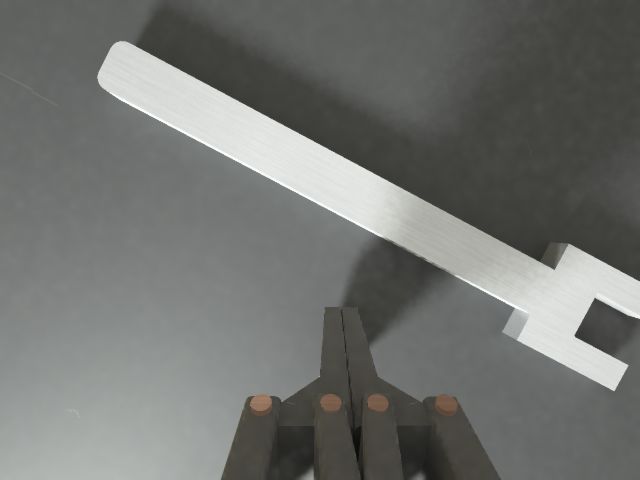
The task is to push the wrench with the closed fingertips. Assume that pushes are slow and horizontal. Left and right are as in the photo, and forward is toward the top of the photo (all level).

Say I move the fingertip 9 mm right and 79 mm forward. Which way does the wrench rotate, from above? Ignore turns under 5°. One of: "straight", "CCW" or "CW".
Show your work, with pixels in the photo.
The push goes from (339, 335) to (369, 92).
In the photo, it goes mostly up.
The center of mass is at (402, 219).
The push's line passes left of the center of mass.
Pushing up, left of the center of mass, turns it clockwise.
Answer: CW
